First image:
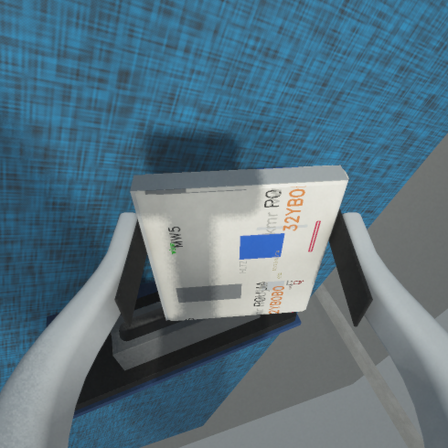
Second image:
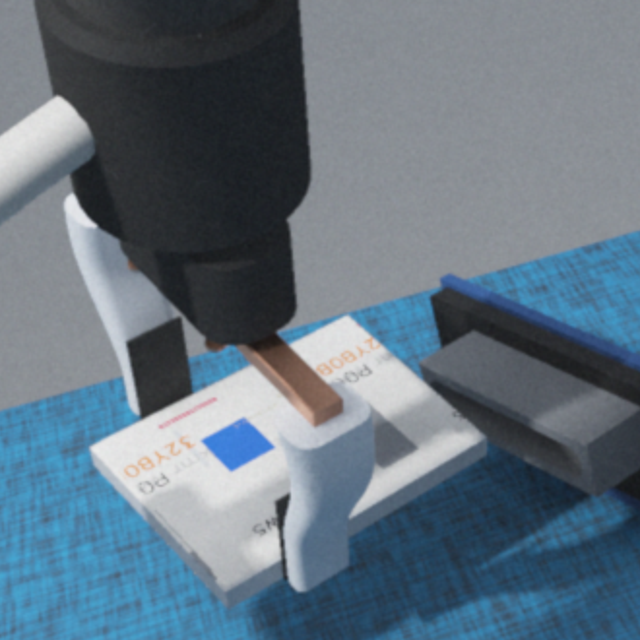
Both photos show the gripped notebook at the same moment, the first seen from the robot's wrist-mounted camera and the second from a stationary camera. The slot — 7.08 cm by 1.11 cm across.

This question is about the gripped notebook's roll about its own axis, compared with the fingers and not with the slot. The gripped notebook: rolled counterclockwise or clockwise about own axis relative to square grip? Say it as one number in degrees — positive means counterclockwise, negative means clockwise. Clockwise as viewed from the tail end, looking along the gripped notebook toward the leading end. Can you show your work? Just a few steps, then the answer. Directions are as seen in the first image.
Across its leading end, its midline runs from x=167, y=312 to x=304, y=302
Square in the fingers, that would run from x=168, y=307 to x=305, y=307
So it's rolled about 4° counterclockwise
=> +4
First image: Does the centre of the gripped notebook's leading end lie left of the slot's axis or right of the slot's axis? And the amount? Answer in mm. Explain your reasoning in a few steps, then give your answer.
Leading end at x=237, y=307, slot at x=186, y=308
Gap along the axis ≈ 11.9 mm
Pushed straight in, it lands at x=237, y=318
Its miss has a component of 48.9 px right
Scale that way ≈ 1.91 px/mm
Offset = 48.9 / 1.91 = 25.6 mm
=> 25.6 mm right
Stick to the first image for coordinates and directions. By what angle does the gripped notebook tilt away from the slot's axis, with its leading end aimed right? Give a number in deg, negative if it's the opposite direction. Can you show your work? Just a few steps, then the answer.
Leading end at x=237, y=307
50 mm back along its center line: x=239, y=245
If it were straight, that would be at x=234, y=248
The difference has a component of 5.4 px right
At about 2.54 px/mm, that's 5.4 / 2.54 = 2.1 mm
Its tail end leans asin(2.1 / 50) = 2° that way, so its leading end points left
=> -2
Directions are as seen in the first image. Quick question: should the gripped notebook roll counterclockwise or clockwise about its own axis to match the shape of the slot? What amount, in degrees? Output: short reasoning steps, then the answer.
Across its leading end, its midline runs from x=167, y=312 to x=304, y=302
Matched to the slot, that would run from x=169, y=331 to x=297, y=285
So it's rolled about 16° clockwise
=> 16° counterclockwise
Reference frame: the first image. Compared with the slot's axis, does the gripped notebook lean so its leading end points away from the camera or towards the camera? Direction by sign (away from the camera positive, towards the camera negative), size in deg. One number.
-1
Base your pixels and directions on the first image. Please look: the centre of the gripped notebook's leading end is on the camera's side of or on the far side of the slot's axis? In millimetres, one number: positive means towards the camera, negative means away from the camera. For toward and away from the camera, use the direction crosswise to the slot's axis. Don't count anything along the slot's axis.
+10.8
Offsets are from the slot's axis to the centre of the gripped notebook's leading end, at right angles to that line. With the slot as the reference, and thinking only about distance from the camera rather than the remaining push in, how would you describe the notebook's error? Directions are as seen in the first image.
Closer to the camera than the target
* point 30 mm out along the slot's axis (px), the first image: x=178, y=279
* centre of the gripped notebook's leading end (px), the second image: x=414, y=382
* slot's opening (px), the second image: x=503, y=427
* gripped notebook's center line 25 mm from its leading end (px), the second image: x=344, y=421
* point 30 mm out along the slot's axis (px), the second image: x=424, y=477
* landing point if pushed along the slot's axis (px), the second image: x=445, y=364
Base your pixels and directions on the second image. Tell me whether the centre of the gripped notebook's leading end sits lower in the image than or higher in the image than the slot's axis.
higher
